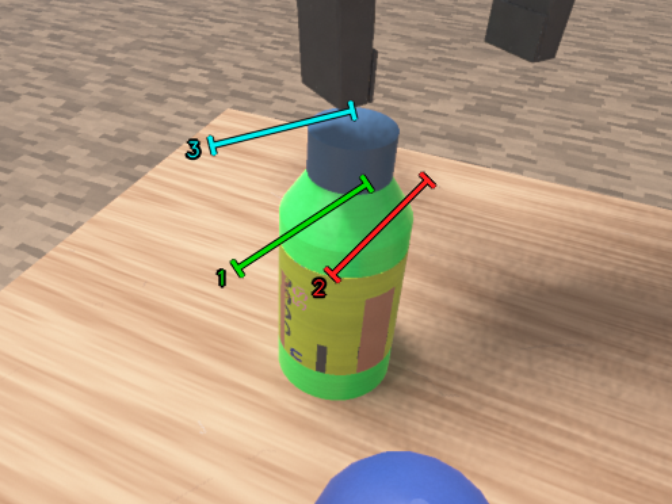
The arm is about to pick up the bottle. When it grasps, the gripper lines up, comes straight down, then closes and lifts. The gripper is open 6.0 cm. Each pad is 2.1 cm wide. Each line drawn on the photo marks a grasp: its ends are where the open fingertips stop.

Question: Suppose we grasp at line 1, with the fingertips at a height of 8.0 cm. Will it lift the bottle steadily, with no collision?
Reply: No
